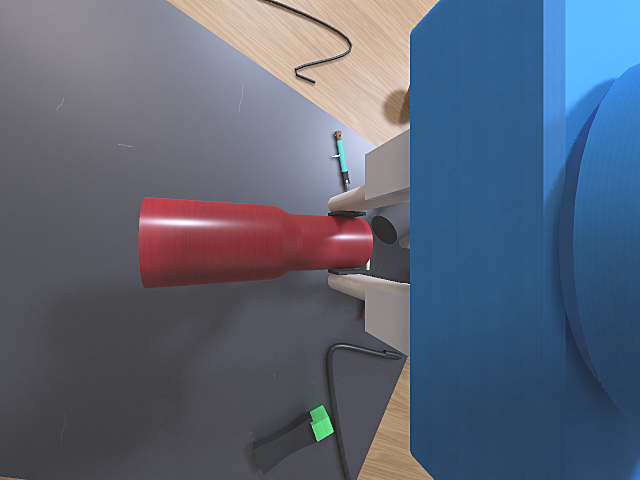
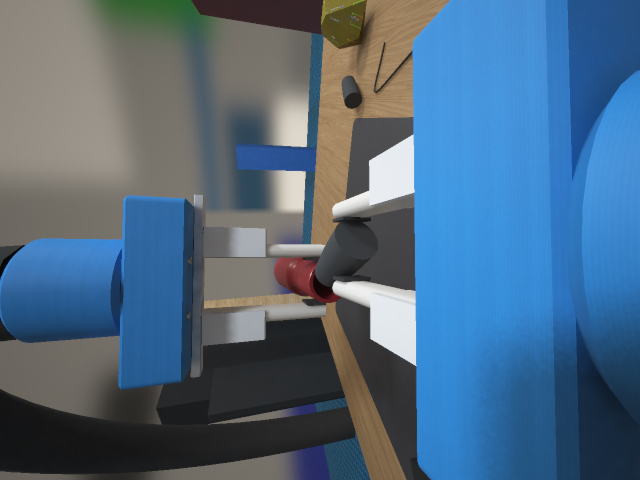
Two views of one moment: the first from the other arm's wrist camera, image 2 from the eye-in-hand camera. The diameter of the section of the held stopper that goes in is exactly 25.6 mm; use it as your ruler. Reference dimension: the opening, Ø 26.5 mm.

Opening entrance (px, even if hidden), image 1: (358, 242)
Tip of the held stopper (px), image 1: (383, 230)
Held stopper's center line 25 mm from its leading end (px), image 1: (407, 212)
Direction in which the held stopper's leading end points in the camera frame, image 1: [-0.75, 0.51, -0.41]
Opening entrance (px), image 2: (329, 281)
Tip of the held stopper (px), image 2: (329, 272)
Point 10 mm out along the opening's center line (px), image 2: (334, 283)
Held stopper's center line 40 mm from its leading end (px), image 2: (354, 242)
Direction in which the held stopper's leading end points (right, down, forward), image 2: [-0.35, 0.53, 0.77]
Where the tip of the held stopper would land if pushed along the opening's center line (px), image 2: (321, 271)
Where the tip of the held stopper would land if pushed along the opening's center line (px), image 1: (364, 229)

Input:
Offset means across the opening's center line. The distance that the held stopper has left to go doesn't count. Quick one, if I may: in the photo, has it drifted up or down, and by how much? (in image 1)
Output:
Up, 8.3 mm

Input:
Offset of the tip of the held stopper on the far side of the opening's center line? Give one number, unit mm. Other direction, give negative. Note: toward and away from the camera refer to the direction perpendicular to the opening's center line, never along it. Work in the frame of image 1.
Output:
-6.2

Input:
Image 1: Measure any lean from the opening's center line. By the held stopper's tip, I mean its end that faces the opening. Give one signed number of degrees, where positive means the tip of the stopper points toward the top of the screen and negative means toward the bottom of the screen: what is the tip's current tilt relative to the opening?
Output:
-31

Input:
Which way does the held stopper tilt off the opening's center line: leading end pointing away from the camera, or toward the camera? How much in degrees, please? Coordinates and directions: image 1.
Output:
Toward, 3 degrees

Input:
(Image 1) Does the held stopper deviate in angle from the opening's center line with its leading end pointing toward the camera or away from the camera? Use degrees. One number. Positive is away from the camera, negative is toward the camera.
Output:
-3
